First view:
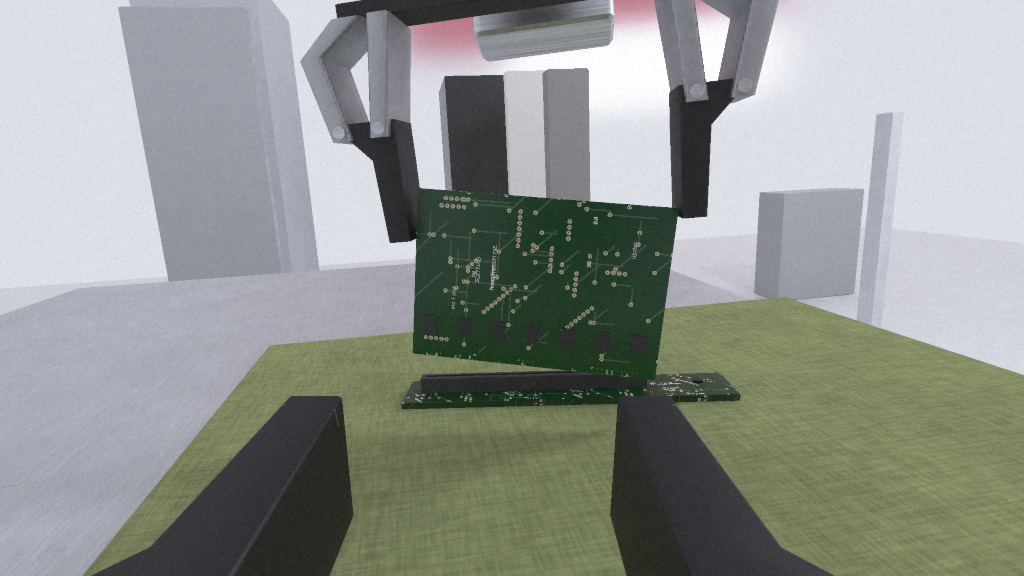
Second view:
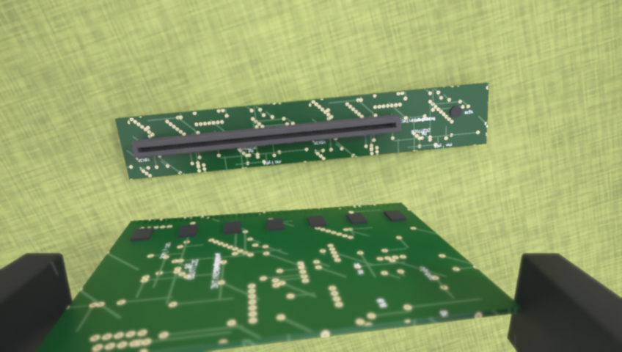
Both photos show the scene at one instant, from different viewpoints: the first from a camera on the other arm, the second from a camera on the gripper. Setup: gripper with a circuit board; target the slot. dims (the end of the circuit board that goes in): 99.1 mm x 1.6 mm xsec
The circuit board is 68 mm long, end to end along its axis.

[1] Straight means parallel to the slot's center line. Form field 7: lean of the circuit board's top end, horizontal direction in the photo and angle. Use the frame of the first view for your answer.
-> Right, 7°

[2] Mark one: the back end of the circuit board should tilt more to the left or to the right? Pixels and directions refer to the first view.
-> left

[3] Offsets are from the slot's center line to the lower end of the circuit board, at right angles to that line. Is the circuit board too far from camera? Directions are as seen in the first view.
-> No

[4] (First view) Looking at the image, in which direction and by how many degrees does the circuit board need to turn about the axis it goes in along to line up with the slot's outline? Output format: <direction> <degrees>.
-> counterclockwise 5
